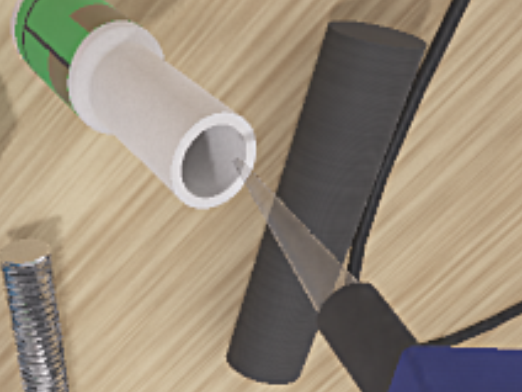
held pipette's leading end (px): (237, 161)
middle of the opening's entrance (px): (213, 162)
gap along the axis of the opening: 5.7 mm
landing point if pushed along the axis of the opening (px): (223, 149)
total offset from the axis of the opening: 2.5 mm
